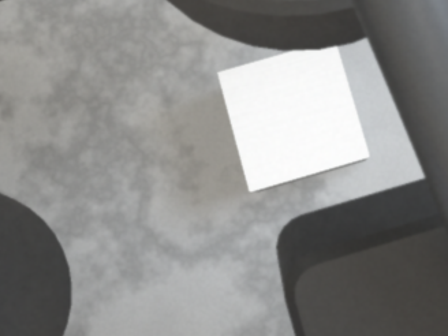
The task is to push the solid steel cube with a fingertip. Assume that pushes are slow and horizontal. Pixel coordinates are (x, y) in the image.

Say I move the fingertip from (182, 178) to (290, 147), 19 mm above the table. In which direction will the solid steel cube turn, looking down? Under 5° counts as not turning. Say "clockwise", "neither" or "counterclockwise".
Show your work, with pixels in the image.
In the image, it goes mostly right.
The center of mass is at (295, 119).
The push's line passes below the center of mass.
Pushing right, below the center of mass, turns it counterclockwise.
Answer: counterclockwise
